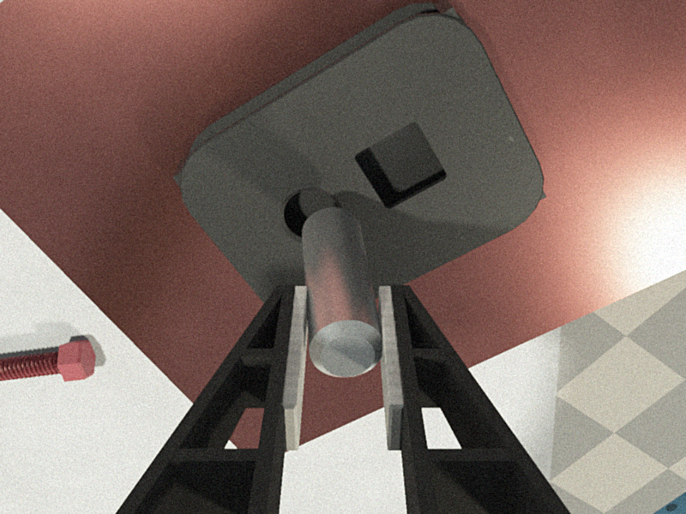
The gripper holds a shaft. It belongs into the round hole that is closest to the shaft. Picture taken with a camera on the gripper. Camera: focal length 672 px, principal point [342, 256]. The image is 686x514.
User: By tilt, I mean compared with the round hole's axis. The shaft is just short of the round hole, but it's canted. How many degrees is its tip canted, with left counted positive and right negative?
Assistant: +3°
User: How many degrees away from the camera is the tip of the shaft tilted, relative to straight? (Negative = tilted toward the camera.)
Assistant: -2°
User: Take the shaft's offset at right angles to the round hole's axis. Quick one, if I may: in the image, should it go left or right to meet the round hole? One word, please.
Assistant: left
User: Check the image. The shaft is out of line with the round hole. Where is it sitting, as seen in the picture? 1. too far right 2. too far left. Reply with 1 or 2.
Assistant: 1
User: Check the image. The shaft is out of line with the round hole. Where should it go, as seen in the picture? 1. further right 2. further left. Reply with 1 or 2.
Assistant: 2
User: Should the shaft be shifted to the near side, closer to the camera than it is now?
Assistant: No
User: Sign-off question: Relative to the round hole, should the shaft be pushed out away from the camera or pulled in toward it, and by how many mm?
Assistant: Out away from the camera, 2.0 mm
